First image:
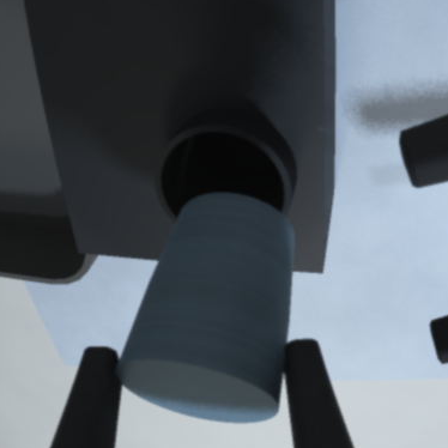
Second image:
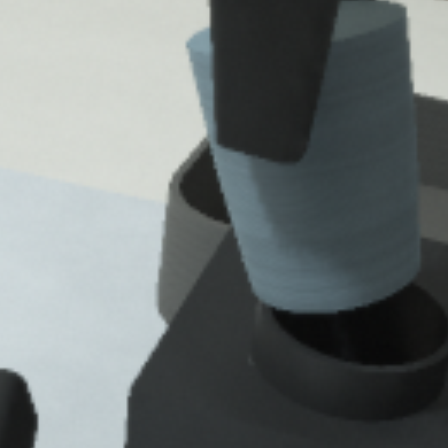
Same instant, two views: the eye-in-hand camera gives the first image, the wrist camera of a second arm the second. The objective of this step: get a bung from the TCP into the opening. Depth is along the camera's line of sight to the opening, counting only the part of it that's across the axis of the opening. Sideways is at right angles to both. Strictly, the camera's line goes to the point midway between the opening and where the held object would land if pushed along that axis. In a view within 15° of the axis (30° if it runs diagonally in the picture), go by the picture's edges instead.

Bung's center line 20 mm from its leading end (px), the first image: (218, 304)

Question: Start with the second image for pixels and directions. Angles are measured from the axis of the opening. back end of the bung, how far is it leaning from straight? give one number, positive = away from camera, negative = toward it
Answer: +2°

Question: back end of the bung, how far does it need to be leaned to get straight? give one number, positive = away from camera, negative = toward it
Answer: -2°
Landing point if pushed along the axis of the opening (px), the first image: (244, 209)
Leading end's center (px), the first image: (236, 231)

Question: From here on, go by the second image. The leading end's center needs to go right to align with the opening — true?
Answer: Yes

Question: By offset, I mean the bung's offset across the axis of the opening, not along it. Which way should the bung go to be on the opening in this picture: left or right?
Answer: right
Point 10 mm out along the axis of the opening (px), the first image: (211, 211)
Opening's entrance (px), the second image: (360, 310)
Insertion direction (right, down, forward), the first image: [0.19, -0.50, 0.85]
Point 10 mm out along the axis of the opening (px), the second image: (371, 261)

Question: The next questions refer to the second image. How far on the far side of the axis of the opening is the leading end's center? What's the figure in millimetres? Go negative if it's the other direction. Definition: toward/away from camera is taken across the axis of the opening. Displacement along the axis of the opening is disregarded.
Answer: -5.4

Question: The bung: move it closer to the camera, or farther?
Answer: Farther
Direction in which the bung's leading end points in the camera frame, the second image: [0.14, 0.95, 0.28]
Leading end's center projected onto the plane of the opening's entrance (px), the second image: (325, 320)
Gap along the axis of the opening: 10.0 mm
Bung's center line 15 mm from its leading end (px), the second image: (321, 185)
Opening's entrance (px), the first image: (221, 190)
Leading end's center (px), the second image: (335, 270)
